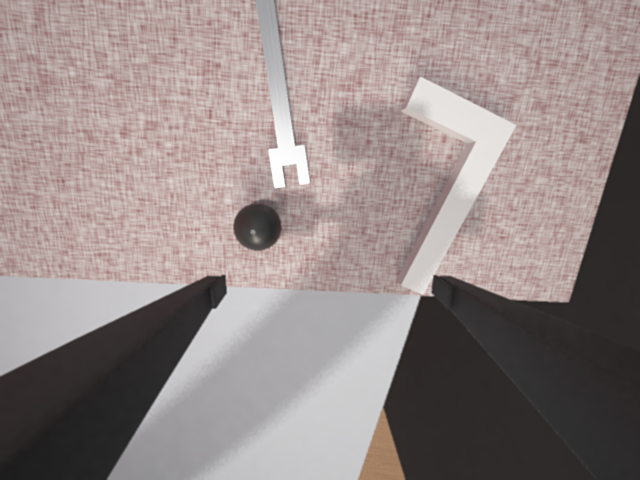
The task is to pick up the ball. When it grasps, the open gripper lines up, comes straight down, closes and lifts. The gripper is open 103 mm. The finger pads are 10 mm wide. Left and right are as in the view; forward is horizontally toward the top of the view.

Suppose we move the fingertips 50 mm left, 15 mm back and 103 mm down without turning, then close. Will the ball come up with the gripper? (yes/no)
no
